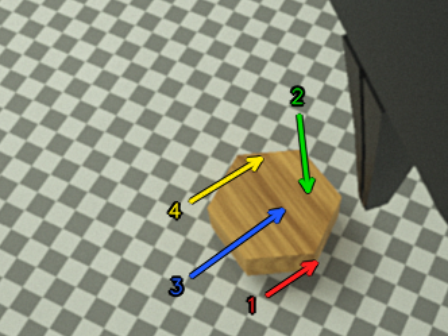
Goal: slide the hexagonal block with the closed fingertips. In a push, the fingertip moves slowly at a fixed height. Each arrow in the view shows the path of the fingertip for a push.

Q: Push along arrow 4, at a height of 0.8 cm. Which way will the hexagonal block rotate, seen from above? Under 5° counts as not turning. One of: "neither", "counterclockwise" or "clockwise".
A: clockwise
